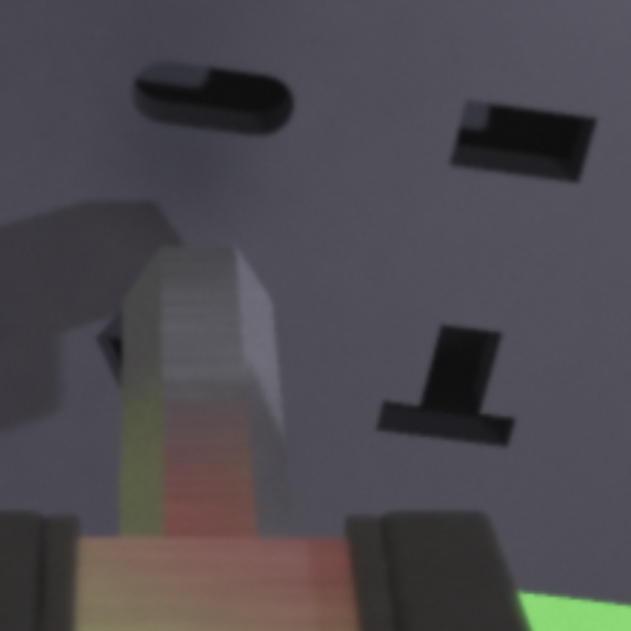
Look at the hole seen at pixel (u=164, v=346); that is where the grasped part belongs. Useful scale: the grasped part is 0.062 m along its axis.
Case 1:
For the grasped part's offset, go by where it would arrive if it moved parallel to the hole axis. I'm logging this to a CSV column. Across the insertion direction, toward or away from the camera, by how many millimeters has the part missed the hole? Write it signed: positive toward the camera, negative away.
13
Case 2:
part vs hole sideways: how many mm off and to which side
3 mm, right
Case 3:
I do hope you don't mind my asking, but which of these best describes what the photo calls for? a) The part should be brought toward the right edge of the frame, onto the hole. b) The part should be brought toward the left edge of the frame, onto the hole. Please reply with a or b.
b
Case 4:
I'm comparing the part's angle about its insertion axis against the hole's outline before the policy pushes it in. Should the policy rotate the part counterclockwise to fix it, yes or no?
No.
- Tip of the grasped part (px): (197, 300)
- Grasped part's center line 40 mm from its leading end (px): (209, 607)
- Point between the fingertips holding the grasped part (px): (210, 618)
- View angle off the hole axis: 35°
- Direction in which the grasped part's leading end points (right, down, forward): [0.00, -0.45, 0.89]
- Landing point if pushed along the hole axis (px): (194, 230)
